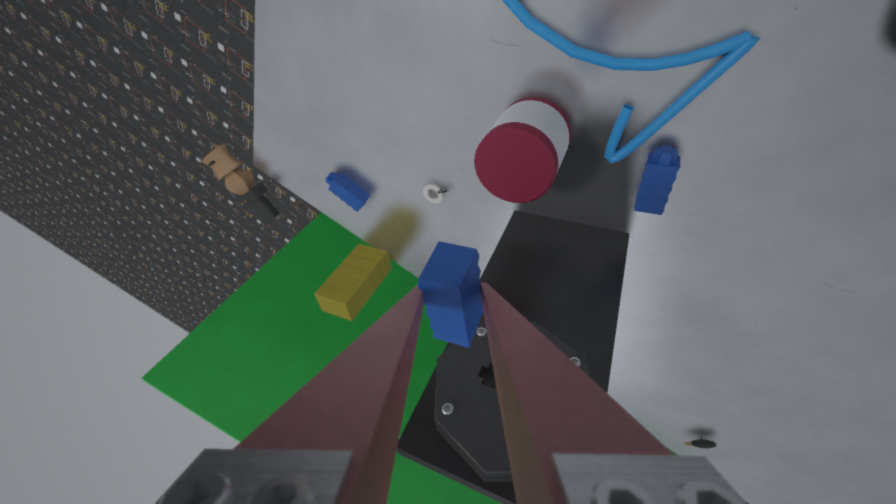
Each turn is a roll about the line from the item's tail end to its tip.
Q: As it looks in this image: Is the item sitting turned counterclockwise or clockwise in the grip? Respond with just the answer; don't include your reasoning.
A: clockwise
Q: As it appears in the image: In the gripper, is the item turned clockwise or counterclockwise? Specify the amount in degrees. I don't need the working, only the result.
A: clockwise, 21°
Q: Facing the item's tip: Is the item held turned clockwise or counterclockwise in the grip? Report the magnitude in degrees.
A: counterclockwise, 21°
